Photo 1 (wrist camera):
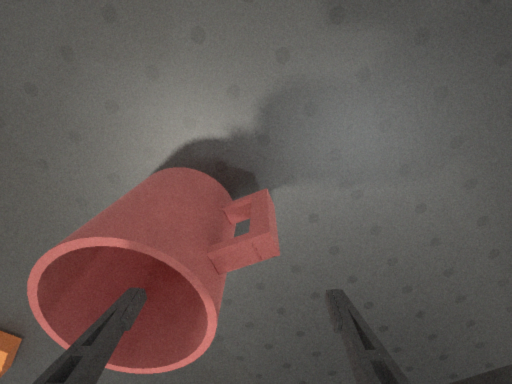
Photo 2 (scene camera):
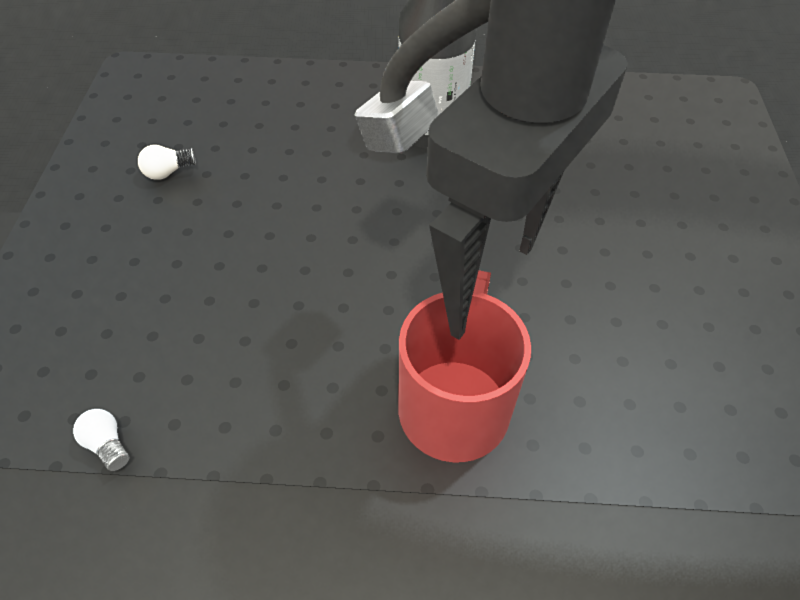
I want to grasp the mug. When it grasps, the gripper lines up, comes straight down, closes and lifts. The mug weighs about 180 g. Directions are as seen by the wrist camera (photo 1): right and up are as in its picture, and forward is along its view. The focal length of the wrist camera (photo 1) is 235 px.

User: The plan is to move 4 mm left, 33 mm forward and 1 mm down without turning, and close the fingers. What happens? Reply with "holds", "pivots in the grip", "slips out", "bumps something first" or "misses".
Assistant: holds
